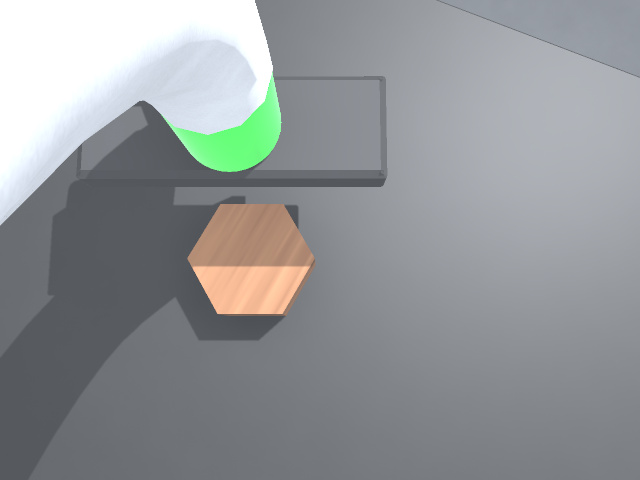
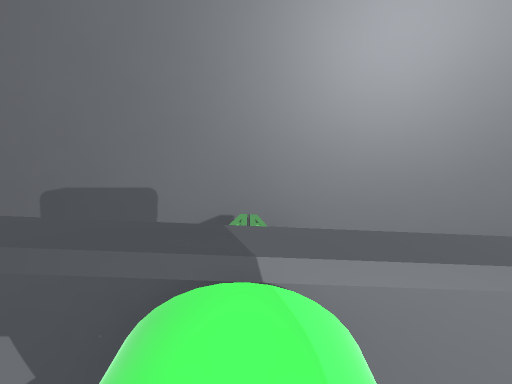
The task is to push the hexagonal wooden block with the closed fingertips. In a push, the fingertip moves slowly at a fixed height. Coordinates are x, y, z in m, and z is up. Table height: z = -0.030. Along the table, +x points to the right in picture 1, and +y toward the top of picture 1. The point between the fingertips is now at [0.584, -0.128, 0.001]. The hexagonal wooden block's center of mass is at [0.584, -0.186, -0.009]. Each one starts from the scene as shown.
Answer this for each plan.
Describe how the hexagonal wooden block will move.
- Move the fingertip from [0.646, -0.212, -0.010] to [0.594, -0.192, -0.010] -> It slides along with almost no turn.
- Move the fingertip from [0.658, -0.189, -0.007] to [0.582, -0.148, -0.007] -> It slides, and turns counterclockwise by about 25° (seen from above).
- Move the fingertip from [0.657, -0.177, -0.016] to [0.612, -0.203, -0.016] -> It slides, and turns clockwise by about 20° (seen from above).
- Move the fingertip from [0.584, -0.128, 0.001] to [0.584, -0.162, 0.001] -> It slides along with almost no turn.
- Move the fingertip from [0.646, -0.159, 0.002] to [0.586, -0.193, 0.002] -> It slides, and turns clockwise by about 20° (seen from above).
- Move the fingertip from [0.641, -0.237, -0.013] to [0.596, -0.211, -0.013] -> It slides, and turns clockwise by about 15° (seen from above).
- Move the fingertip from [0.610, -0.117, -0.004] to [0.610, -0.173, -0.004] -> It slides, and turns clockwise by about 20° (seen from above).
